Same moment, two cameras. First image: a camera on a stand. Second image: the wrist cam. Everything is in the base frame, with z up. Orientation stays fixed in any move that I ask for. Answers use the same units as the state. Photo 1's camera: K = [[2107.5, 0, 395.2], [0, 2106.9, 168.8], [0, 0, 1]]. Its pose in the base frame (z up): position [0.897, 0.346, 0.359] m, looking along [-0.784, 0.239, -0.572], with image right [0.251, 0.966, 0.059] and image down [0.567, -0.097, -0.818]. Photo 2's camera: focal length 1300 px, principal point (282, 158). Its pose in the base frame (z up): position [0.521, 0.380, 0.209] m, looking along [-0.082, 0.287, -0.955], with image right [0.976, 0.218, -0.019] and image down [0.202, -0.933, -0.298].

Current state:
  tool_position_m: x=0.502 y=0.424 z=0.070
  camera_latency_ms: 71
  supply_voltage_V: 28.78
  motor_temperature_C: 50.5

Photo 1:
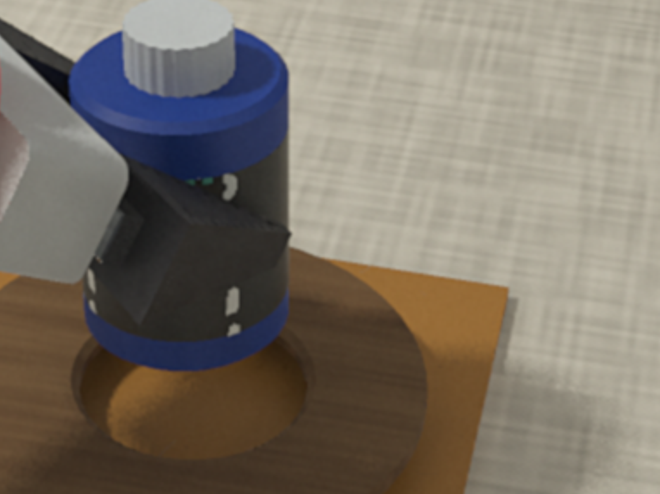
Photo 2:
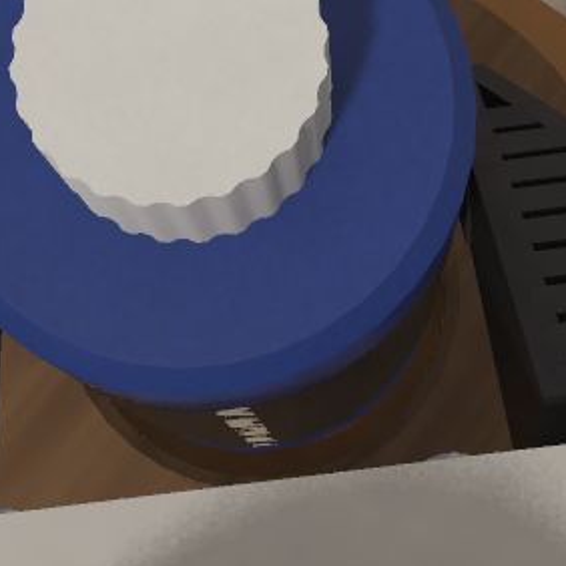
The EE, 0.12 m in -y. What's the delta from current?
x=0.000 y=-0.120 z=0.000
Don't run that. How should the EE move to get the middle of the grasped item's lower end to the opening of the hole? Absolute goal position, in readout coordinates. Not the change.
x=0.502 y=0.426 z=0.050
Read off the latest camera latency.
71 ms
